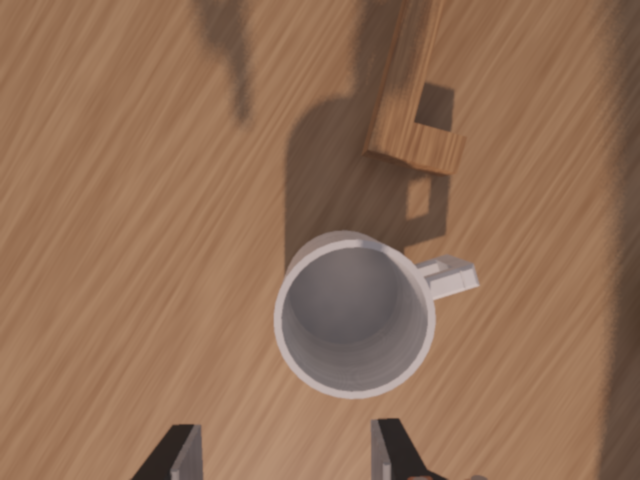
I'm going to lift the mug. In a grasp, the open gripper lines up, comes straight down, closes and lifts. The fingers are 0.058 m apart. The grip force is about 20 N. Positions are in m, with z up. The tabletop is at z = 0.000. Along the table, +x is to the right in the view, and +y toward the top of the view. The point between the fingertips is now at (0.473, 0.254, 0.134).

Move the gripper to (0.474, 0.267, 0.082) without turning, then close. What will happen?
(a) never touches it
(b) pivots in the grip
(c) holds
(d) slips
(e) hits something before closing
a

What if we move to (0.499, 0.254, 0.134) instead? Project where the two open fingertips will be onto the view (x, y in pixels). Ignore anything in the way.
(277, 456) and (444, 450)

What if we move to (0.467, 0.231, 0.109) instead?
(204, 476) and (347, 472)

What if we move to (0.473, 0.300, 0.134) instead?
(200, 327) and (372, 323)

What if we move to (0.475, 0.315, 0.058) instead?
(241, 256) and (354, 254)

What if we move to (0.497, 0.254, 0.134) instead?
(271, 456) and (438, 451)
